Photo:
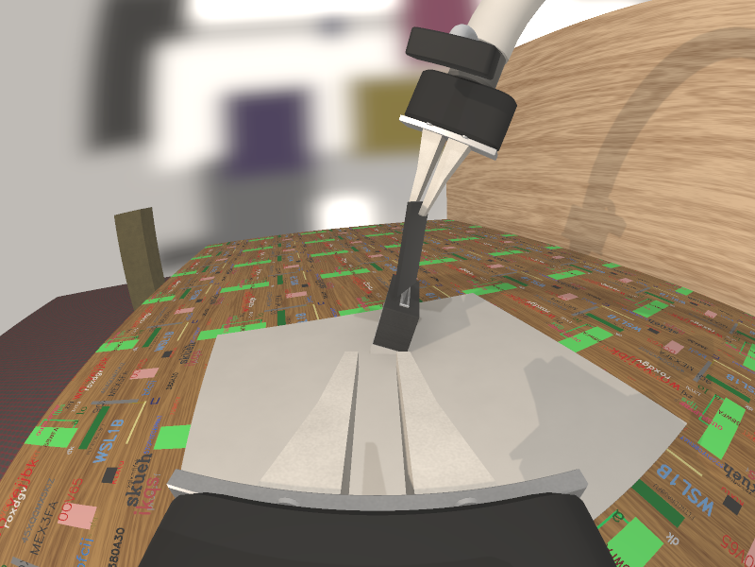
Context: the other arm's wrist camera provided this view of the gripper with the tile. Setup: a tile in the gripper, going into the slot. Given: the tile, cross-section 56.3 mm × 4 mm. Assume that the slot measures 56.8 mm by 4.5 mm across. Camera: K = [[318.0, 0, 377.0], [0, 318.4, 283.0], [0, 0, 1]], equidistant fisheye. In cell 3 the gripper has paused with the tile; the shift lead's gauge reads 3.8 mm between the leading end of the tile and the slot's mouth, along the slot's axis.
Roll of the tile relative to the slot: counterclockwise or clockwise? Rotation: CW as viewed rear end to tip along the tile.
Clockwise
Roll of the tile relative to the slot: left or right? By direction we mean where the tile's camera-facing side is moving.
Left
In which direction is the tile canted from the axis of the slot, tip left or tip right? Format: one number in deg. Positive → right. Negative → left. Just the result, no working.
7
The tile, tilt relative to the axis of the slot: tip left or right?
Right
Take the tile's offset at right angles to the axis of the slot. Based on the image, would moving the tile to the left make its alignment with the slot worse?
Yes
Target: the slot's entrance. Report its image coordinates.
[406, 293]
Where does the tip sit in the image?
[405, 289]
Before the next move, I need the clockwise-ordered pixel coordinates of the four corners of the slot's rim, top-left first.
[405, 283], [409, 284], [407, 304], [402, 303]
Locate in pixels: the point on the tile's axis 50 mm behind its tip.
[413, 239]
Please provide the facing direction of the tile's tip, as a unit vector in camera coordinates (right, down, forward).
[-0.13, 0.94, 0.33]
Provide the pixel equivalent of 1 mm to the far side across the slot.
0.3
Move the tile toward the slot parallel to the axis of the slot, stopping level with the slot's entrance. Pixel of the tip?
[404, 292]
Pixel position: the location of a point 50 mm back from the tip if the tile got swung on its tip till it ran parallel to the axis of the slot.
[419, 241]
